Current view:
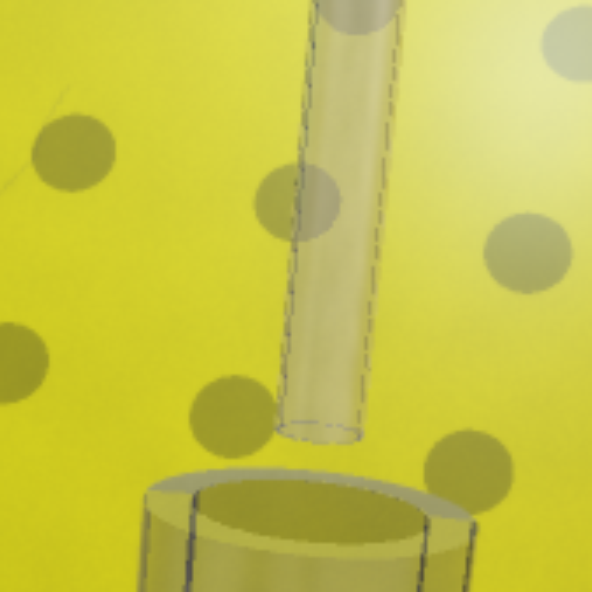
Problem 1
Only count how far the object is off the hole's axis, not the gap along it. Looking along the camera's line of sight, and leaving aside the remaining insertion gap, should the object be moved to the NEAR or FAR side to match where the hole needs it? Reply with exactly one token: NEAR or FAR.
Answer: NEAR
